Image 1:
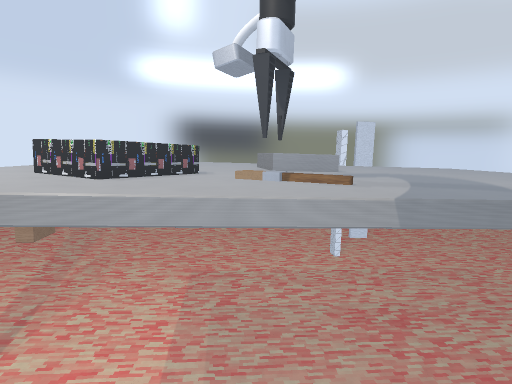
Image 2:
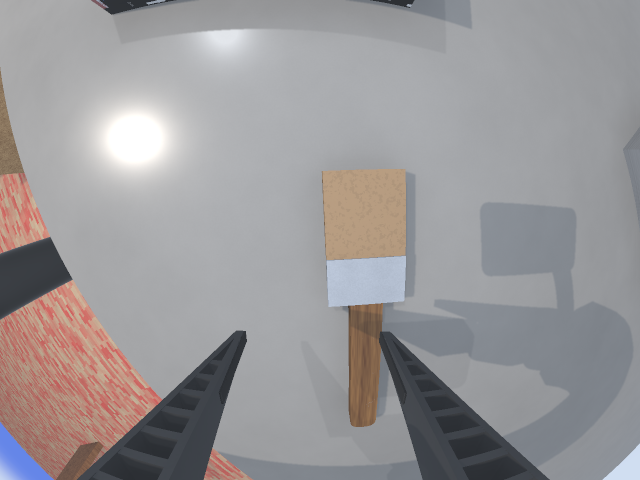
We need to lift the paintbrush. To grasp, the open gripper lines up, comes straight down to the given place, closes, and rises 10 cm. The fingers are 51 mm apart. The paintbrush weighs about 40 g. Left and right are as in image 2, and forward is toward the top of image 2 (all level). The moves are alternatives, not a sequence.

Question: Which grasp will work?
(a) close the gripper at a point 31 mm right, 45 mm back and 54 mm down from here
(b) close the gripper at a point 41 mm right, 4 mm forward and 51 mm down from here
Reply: (a)

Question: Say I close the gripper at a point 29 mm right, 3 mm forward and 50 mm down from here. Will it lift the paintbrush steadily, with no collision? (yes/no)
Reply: yes

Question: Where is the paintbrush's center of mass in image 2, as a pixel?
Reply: (365, 298)

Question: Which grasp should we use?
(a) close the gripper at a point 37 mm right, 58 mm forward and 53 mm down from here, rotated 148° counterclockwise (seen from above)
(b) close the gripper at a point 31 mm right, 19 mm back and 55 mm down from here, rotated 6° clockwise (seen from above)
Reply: (b)

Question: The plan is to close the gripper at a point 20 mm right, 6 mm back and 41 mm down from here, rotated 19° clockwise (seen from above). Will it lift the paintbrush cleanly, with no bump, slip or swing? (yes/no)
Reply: no

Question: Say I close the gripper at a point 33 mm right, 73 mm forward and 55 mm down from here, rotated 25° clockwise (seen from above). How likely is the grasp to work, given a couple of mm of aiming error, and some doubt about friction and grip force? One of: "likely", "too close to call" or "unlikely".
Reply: unlikely
